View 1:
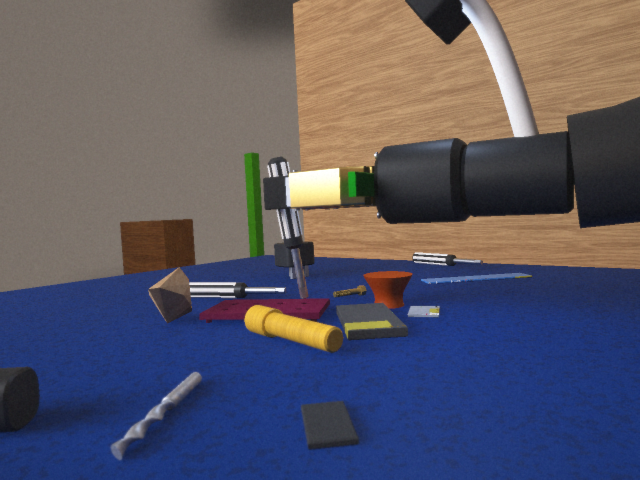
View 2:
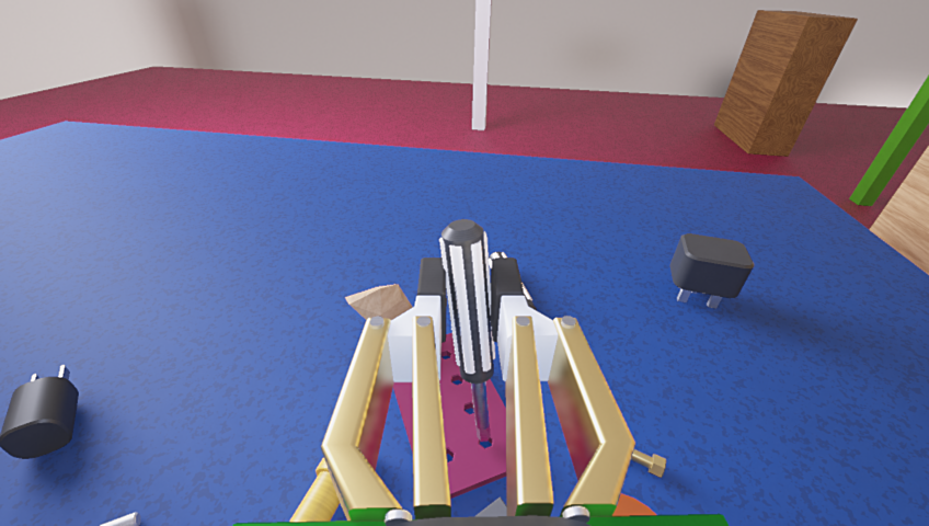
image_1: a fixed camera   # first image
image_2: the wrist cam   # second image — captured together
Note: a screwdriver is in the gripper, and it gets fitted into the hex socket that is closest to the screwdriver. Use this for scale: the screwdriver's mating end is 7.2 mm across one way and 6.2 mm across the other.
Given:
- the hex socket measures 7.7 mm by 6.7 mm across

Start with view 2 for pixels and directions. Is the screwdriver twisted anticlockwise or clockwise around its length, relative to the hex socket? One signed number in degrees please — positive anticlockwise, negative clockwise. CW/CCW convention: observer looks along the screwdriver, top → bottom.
-20
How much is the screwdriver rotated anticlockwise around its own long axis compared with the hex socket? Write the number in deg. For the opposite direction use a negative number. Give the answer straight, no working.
-20
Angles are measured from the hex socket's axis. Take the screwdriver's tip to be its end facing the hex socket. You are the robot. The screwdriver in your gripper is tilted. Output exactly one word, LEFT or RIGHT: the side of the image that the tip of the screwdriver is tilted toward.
RIGHT
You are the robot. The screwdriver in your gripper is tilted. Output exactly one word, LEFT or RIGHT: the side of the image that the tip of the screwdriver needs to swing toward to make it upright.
LEFT
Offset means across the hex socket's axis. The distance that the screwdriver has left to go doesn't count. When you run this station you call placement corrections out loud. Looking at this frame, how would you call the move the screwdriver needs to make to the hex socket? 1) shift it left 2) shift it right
2
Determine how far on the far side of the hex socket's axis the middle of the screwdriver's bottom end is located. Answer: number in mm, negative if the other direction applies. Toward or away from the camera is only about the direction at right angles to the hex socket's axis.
-0.5
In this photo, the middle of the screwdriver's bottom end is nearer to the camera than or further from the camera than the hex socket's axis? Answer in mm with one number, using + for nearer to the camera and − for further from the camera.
+0.5
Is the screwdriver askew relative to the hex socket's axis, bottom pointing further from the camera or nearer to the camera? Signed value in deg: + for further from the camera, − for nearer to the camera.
-5
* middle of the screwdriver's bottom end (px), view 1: x=304, y=297
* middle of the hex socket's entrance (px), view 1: x=305, y=302
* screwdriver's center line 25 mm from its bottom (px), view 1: x=299, y=269
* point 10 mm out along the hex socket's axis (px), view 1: x=305, y=291
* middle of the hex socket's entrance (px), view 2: x=486, y=441
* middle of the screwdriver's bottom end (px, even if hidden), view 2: x=483, y=436
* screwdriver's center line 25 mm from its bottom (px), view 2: x=480, y=403
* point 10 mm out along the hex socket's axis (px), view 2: x=487, y=430
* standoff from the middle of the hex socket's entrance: 4.8 mm
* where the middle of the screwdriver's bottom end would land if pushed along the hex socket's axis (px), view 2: x=483, y=441
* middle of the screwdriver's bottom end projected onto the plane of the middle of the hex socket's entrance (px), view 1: x=305, y=303
